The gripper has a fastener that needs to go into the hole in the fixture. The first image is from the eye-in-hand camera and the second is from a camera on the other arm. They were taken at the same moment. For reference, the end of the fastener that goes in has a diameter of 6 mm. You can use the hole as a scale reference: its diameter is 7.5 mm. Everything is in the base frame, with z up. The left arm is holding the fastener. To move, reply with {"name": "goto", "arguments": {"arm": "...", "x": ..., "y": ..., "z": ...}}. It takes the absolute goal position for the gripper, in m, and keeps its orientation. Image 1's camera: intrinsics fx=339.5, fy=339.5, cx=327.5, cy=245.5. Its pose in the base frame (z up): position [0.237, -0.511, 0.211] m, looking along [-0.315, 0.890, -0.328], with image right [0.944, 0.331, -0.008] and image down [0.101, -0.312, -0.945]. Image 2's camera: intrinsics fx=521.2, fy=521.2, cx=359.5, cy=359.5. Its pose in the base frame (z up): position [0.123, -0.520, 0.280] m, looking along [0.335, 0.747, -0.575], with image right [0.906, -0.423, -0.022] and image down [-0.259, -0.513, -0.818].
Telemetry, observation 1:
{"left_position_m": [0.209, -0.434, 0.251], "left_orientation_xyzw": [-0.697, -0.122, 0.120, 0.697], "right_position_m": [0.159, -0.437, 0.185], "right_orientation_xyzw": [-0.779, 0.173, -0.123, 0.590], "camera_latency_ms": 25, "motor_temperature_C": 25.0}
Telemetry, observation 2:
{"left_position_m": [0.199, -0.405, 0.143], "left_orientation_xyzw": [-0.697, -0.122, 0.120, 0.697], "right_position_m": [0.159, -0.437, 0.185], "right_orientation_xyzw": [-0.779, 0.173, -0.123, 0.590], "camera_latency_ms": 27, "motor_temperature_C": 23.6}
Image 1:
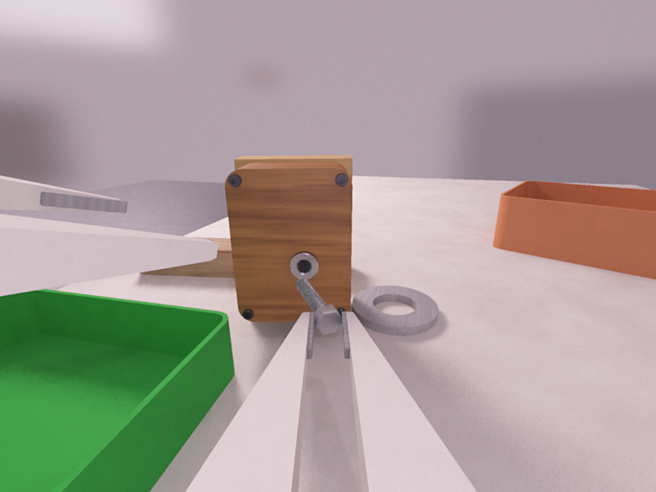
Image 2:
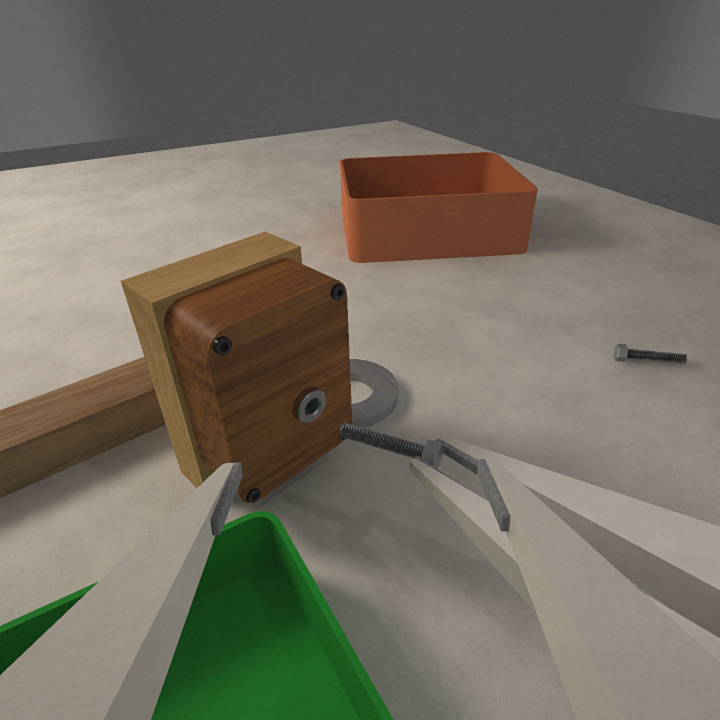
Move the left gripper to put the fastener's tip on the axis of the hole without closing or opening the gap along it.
{"name": "goto", "arguments": {"arm": "left", "x": 0.199, "y": -0.405, "z": 0.144}}
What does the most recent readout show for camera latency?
27 ms
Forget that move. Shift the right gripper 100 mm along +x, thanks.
{"name": "goto", "arguments": {"arm": "right", "x": 0.259, "y": -0.437, "z": 0.185}}
